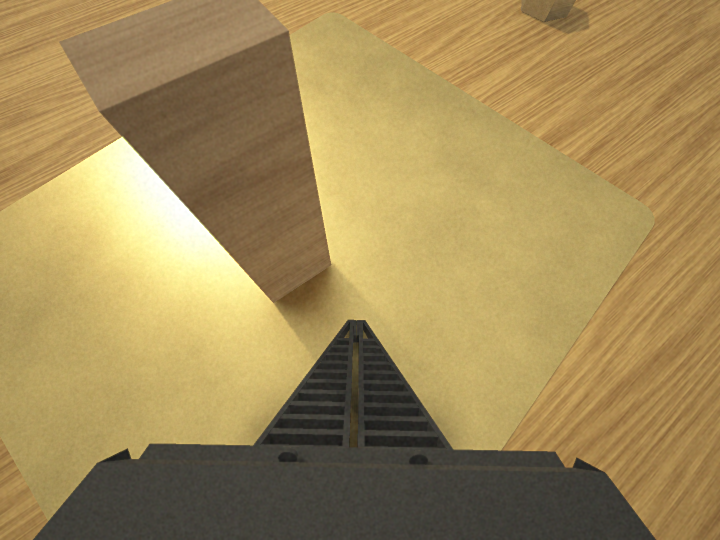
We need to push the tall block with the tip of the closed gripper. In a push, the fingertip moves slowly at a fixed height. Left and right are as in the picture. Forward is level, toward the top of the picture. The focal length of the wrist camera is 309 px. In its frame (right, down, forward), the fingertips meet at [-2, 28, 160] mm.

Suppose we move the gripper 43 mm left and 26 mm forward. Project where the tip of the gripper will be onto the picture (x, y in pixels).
[277, 275]

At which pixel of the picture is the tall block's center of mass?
[262, 208]

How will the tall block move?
It slides, and turns clockwise by about 30° (seen from above).

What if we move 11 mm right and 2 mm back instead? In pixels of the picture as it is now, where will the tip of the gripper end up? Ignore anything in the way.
[377, 328]
